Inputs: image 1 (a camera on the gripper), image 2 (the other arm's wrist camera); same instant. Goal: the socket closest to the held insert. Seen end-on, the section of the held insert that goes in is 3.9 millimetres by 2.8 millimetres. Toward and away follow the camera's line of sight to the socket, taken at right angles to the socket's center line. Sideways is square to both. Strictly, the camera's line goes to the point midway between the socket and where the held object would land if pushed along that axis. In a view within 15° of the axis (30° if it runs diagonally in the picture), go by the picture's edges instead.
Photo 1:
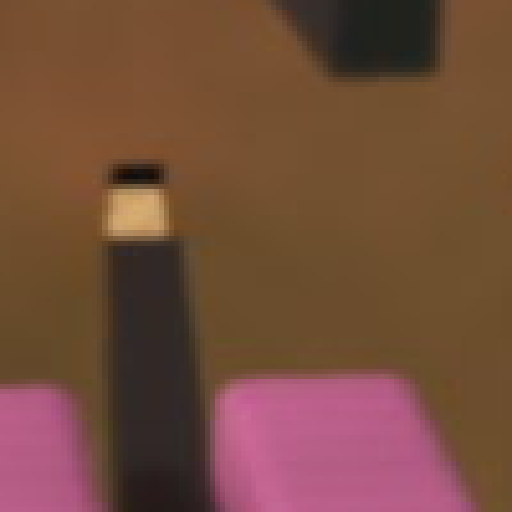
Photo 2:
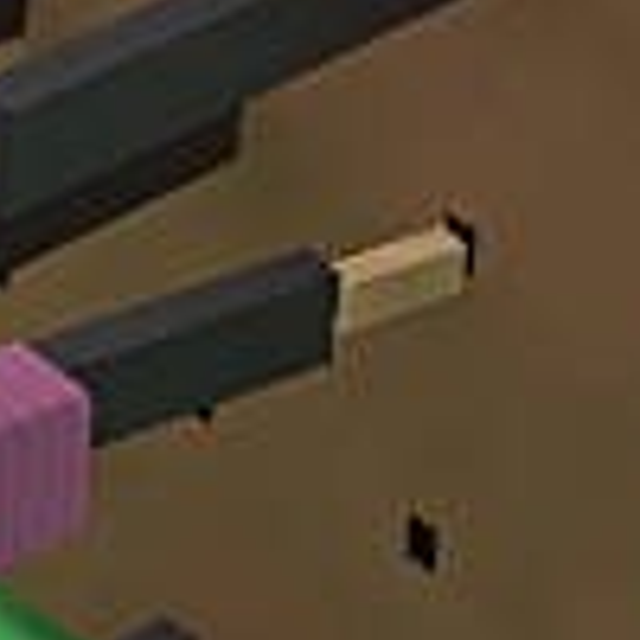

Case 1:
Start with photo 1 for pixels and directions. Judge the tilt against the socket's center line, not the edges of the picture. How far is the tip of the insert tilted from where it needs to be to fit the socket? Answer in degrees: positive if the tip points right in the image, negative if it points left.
+7°
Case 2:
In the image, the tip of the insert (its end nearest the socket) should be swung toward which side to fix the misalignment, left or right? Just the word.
left
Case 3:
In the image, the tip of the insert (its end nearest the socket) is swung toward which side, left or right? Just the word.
right
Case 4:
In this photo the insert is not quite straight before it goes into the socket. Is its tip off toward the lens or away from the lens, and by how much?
Away from the lens, 5°
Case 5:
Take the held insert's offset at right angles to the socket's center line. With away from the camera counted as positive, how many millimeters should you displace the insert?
-1.0 mm
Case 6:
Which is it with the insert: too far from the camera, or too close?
Too far from the camera, 1.0 mm.
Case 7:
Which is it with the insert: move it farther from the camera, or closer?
Move it closer to the camera, 1.0 mm.
